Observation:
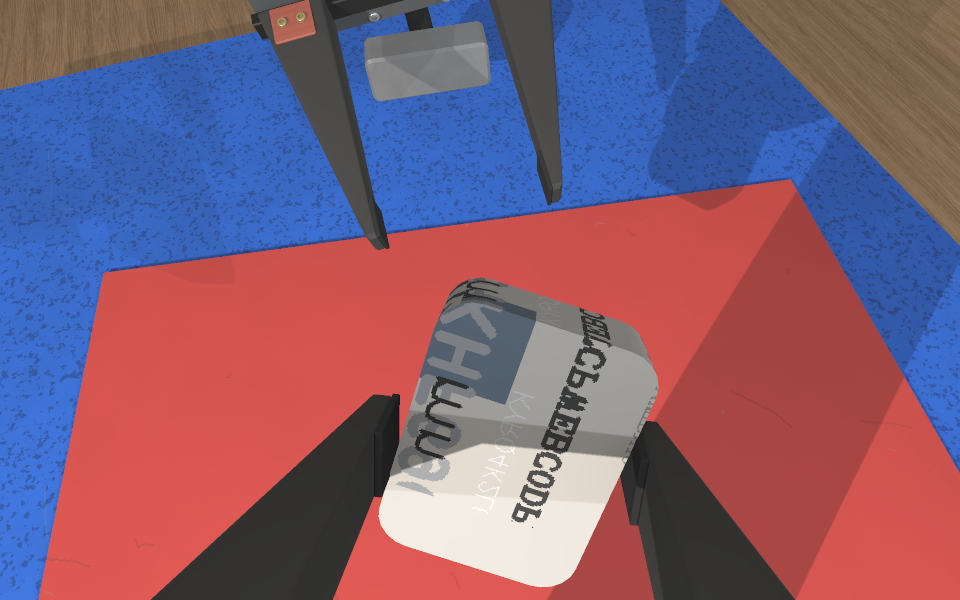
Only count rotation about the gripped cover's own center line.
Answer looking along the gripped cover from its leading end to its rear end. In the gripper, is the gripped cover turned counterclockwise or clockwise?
Counterclockwise
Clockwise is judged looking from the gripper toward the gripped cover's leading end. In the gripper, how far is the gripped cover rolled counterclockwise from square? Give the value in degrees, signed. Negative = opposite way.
-13.9
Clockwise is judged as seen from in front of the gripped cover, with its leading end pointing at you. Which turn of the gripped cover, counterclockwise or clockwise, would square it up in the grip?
Clockwise
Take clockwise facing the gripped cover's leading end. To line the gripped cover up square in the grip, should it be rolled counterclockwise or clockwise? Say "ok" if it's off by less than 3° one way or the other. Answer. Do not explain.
Clockwise
